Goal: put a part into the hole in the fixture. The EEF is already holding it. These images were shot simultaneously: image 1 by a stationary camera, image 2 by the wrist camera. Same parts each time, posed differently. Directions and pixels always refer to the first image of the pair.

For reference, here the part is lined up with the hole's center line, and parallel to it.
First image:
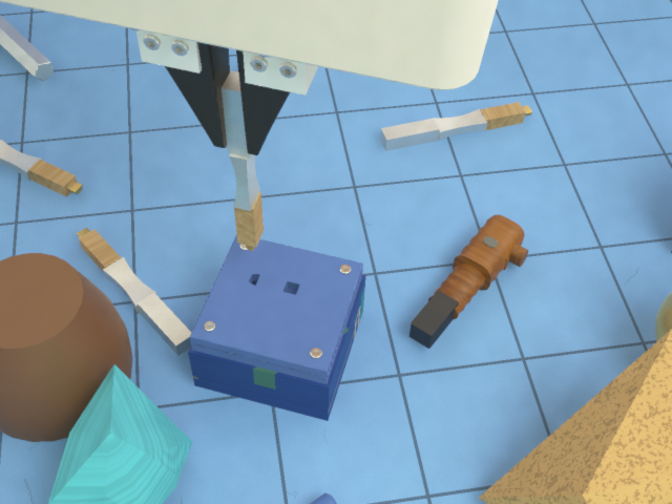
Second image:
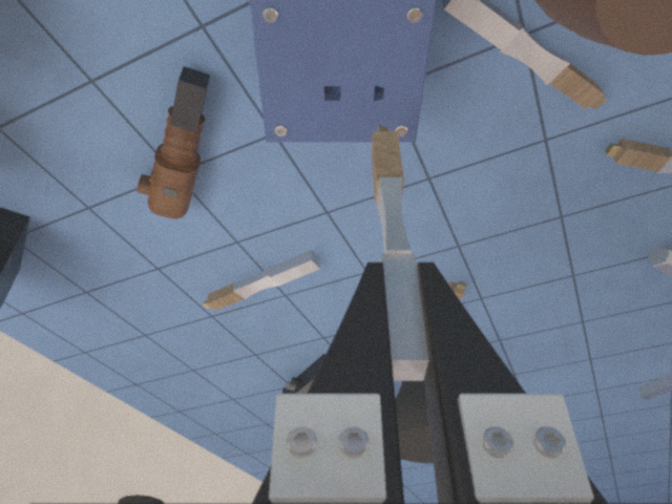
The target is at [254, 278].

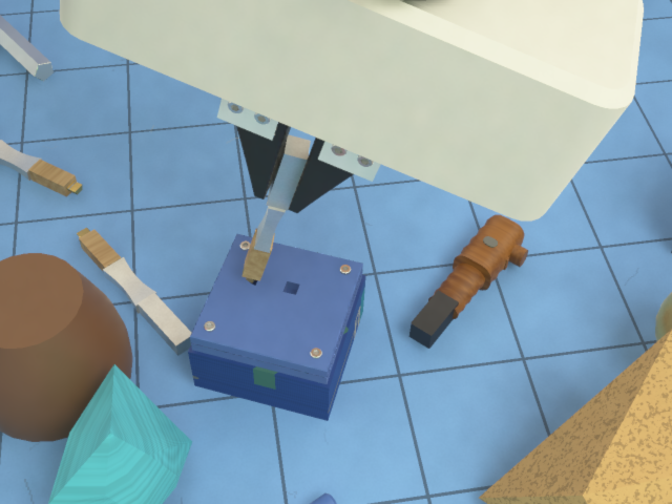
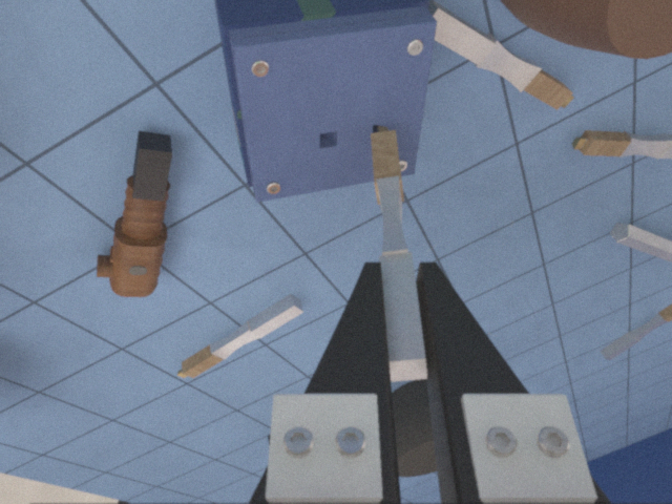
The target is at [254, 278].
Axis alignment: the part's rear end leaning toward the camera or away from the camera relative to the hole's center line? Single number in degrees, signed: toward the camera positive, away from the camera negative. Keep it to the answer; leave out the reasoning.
+6
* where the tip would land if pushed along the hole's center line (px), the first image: [250, 277]

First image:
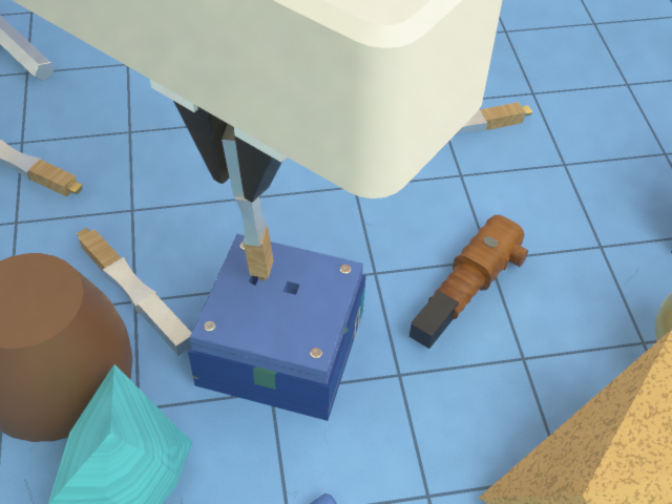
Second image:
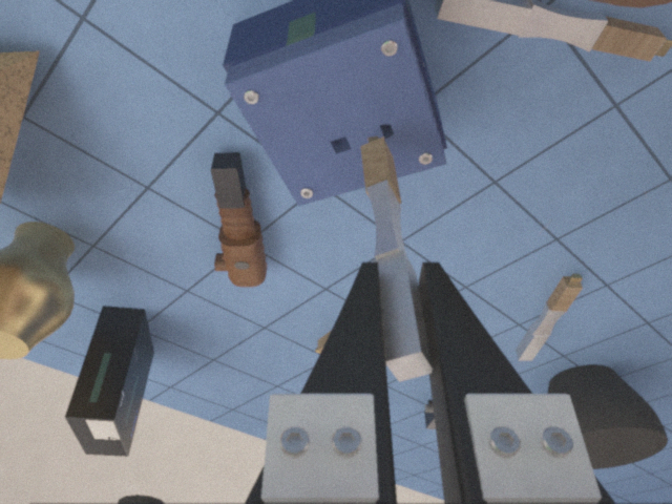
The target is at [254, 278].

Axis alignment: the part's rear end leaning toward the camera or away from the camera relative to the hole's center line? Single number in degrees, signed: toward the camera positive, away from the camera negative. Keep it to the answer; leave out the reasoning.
+1
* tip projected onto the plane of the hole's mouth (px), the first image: [263, 281]

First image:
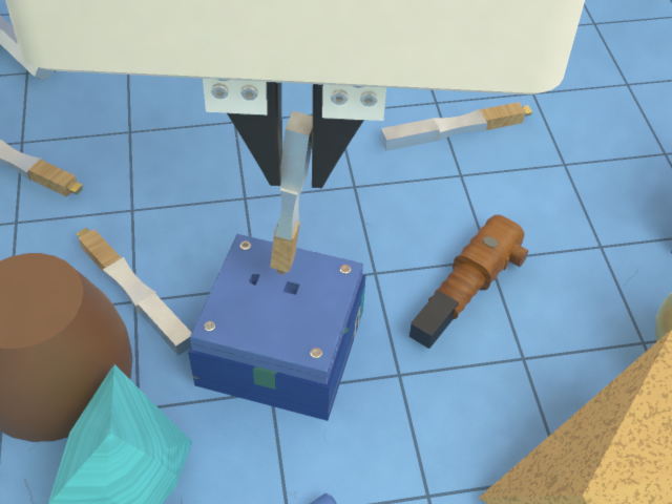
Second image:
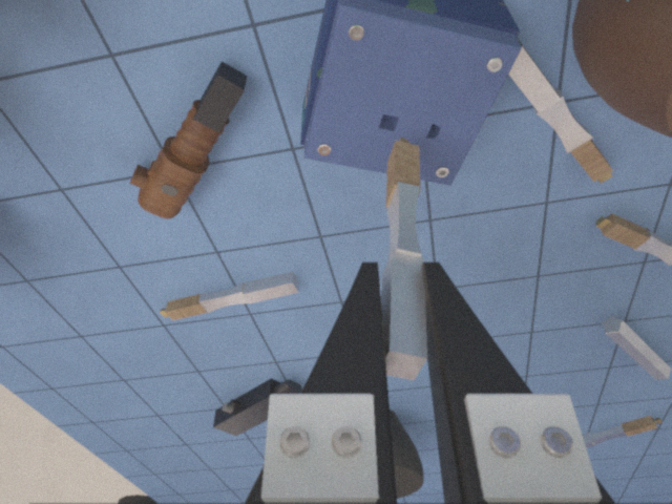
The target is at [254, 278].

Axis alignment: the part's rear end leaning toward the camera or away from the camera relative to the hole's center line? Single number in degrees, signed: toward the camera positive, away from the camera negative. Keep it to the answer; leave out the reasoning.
+3
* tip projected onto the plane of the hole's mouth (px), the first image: [282, 285]

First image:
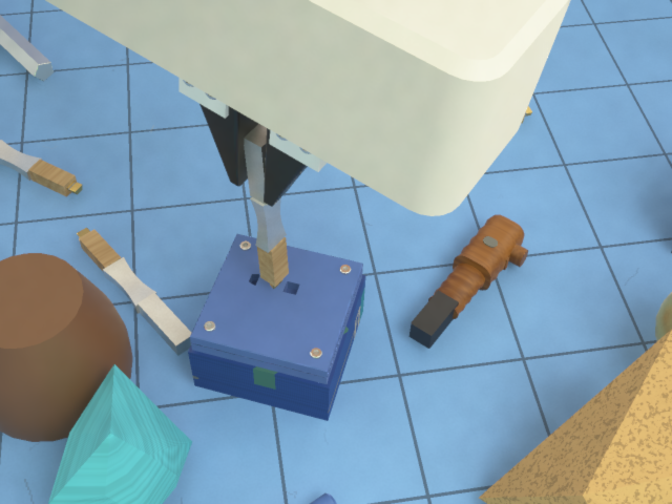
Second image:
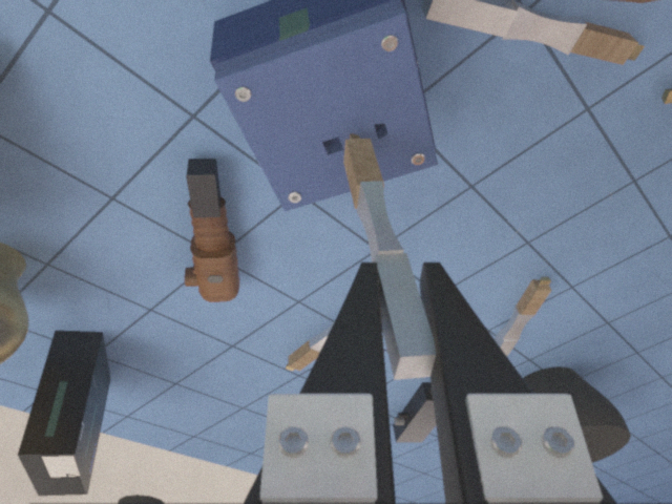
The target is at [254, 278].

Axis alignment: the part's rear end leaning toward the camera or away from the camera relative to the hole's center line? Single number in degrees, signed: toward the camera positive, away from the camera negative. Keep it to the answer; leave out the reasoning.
-1
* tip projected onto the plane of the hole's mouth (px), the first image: [275, 283]
